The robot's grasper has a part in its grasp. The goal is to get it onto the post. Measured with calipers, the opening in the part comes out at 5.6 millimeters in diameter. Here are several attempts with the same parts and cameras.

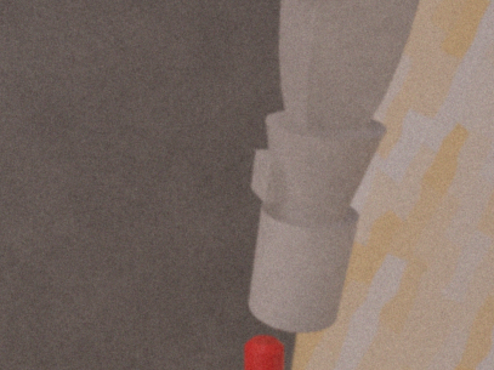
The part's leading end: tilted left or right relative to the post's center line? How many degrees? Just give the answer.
Left, 7°
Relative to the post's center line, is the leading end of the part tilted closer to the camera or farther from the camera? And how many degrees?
Farther, 10°
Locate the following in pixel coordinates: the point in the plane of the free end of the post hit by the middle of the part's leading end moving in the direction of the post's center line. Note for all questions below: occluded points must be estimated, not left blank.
[291, 331]
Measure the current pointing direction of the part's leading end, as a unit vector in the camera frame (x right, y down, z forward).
[-0.02, 0.87, 0.49]

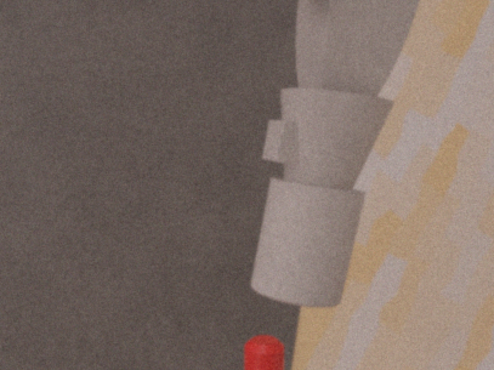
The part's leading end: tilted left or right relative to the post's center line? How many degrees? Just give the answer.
Left, 9°
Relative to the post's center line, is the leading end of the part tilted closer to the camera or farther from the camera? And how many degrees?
Closer, 6°
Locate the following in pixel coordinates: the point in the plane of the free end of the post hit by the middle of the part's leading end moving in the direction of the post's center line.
[293, 334]
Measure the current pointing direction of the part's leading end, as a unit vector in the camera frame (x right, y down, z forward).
[-0.13, 0.96, 0.25]

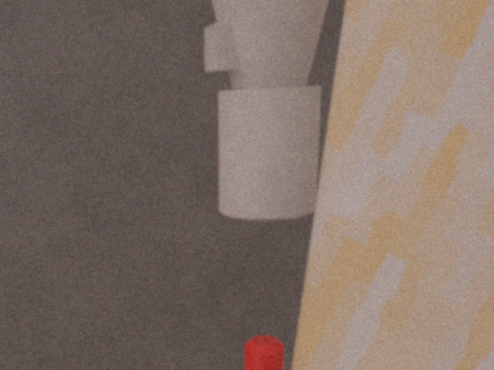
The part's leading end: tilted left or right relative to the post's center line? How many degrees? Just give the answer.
0°
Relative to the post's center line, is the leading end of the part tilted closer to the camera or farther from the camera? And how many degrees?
0°
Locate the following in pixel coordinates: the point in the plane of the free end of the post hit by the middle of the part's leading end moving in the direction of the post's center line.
[264, 340]
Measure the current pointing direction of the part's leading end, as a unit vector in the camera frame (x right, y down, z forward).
[0.05, 0.95, 0.31]

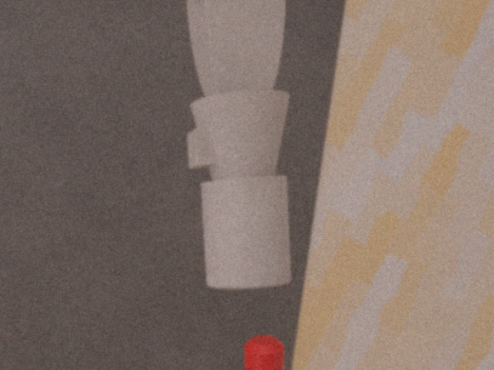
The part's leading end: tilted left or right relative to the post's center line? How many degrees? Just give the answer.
Right, 3°
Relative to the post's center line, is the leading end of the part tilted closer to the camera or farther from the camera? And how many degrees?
Closer, 11°
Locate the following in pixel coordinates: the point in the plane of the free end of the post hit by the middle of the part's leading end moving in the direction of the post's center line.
[247, 321]
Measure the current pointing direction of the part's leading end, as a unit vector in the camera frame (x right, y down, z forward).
[0.07, 0.99, 0.11]

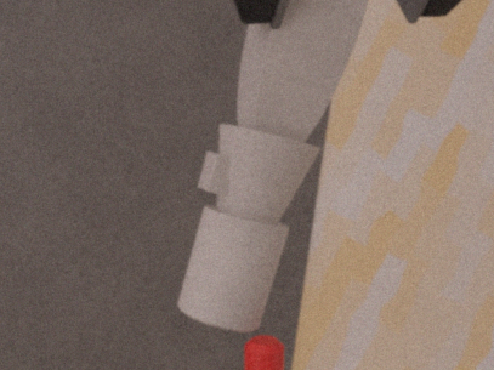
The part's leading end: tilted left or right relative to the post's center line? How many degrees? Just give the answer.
Left, 16°
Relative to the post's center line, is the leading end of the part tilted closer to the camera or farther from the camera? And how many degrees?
Closer, 7°
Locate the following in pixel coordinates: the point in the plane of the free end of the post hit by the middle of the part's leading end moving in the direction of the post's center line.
[217, 328]
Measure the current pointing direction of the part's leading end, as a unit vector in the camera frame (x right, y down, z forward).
[-0.24, 0.94, 0.24]

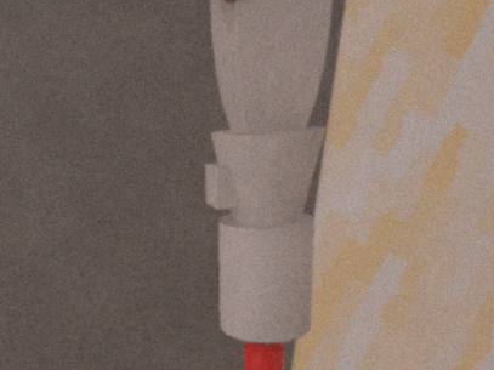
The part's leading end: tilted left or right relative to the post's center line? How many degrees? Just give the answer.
0°
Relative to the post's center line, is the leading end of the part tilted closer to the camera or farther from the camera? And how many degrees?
0°
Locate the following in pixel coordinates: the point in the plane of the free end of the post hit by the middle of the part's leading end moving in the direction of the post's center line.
[264, 340]
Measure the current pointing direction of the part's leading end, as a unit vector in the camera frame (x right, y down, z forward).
[0.06, 0.95, 0.30]

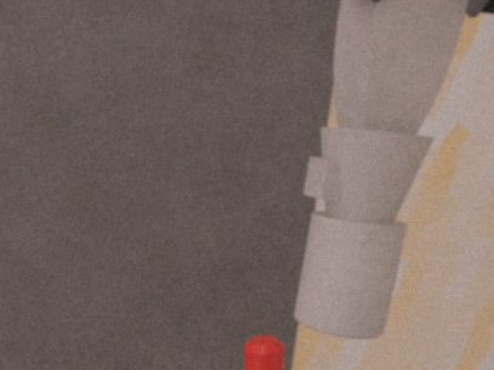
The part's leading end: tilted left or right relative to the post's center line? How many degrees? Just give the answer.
Left, 7°
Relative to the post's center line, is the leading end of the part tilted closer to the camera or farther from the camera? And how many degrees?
Closer, 6°
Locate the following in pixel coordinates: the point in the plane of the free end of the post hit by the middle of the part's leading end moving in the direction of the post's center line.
[337, 331]
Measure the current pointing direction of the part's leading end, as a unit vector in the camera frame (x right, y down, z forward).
[-0.10, 0.96, 0.25]

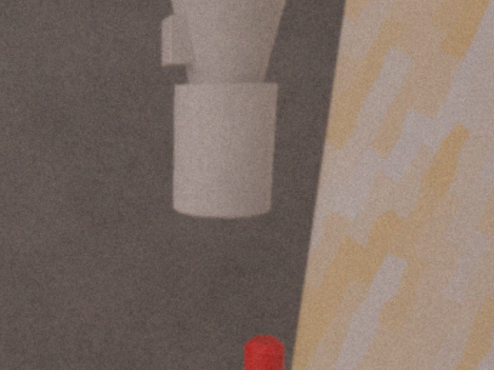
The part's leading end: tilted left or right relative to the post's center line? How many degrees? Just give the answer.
Left, 2°
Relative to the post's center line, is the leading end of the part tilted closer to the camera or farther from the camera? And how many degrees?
Closer, 1°
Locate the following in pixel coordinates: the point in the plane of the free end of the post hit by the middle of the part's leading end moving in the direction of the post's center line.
[222, 344]
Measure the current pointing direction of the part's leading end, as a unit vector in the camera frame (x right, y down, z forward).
[0.01, 0.95, 0.30]
